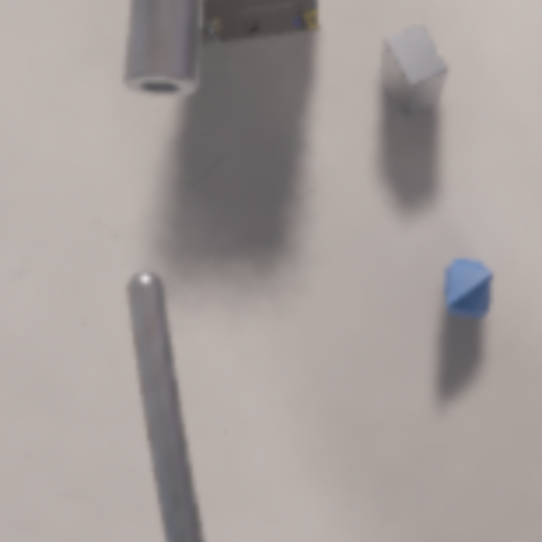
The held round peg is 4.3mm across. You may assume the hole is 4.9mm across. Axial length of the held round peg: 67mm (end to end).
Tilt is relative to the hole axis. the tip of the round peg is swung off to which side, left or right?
left
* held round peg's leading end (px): [143, 271]
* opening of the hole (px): [160, 87]
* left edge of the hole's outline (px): [140, 85]
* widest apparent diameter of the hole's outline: 40 px
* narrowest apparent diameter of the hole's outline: 11 px
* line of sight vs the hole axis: 74 degrees
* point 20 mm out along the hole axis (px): [150, 251]
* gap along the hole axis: 22.4 mm
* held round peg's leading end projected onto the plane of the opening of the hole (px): [154, 85]
